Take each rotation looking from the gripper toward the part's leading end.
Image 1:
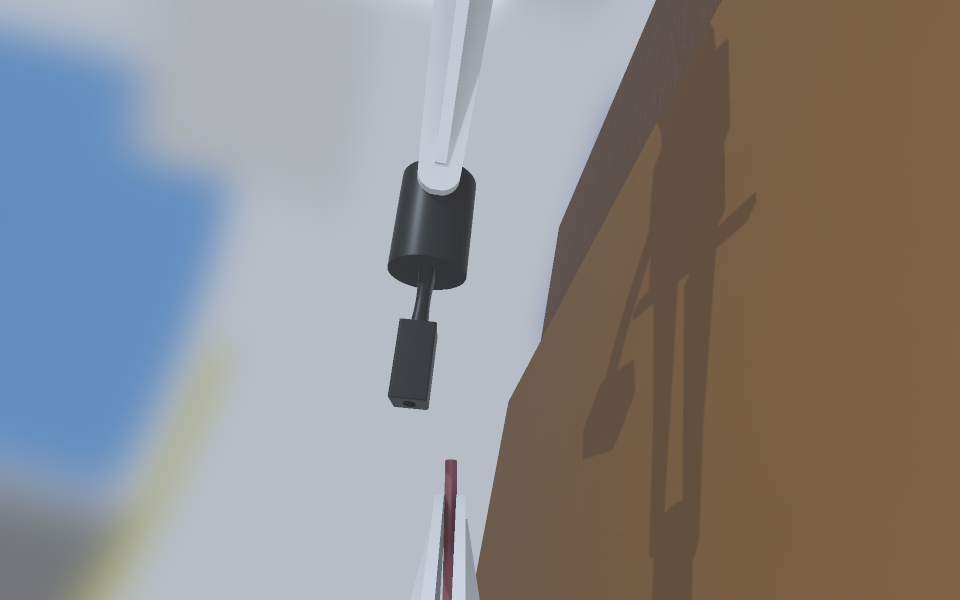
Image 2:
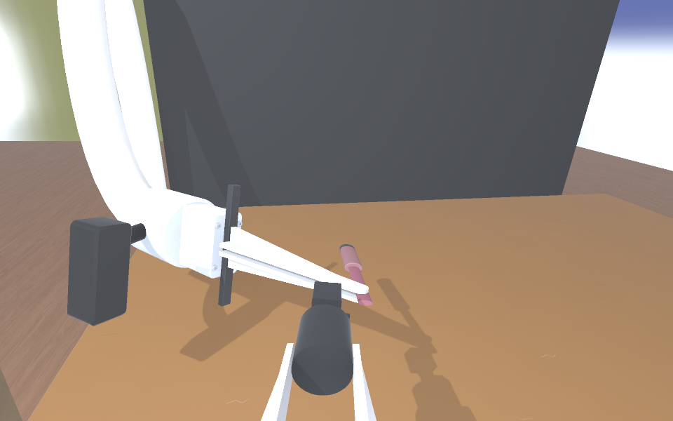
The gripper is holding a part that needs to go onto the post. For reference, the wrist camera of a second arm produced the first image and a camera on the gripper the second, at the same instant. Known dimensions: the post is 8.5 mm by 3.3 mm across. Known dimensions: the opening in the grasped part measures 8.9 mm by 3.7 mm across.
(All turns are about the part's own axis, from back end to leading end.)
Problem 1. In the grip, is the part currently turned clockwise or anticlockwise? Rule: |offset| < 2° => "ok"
clockwise
